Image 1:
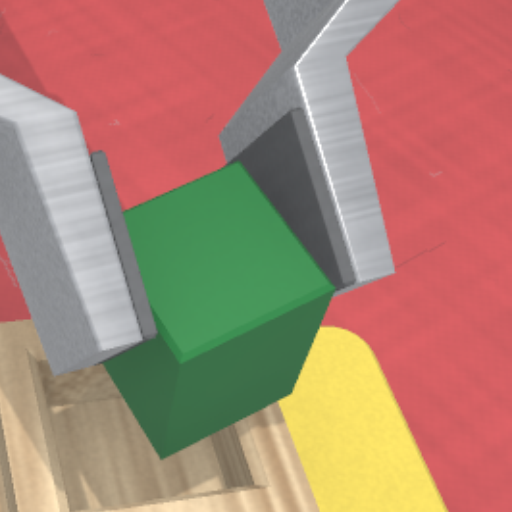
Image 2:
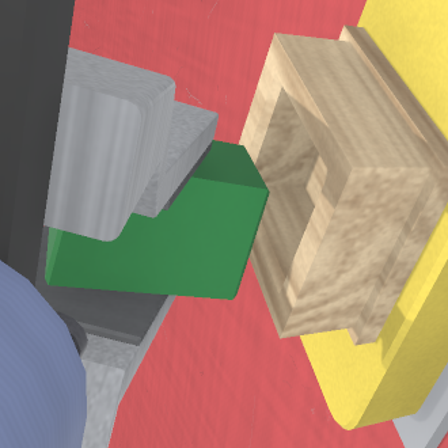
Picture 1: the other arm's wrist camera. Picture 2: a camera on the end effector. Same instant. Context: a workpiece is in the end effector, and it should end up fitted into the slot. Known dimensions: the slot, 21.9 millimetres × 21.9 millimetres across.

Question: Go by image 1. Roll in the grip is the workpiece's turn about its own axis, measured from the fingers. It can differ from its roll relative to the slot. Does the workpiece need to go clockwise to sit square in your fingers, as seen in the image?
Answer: Yes
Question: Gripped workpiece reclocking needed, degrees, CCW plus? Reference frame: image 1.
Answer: -8°
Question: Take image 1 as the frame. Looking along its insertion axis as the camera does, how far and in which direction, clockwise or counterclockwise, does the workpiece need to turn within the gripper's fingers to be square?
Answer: It needs to turn 8° clockwise in the fingers.
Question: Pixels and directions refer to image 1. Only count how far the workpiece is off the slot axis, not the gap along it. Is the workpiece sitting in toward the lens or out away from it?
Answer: out
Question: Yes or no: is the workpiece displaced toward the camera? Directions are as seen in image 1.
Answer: No
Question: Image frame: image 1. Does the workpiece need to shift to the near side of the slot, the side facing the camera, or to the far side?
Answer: near
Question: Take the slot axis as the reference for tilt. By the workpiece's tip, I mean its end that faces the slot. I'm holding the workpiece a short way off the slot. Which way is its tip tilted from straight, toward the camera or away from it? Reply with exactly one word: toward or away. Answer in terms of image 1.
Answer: away
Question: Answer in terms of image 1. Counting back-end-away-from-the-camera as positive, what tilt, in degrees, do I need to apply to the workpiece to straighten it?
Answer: 11 degrees
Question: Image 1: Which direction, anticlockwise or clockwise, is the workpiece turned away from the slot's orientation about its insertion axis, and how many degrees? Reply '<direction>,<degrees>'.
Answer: anticlockwise,17
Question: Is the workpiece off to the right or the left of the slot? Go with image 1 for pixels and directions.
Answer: It's off to the right.
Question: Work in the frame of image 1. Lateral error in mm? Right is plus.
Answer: 4.2 mm
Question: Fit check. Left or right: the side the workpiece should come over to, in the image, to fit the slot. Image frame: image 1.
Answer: Left
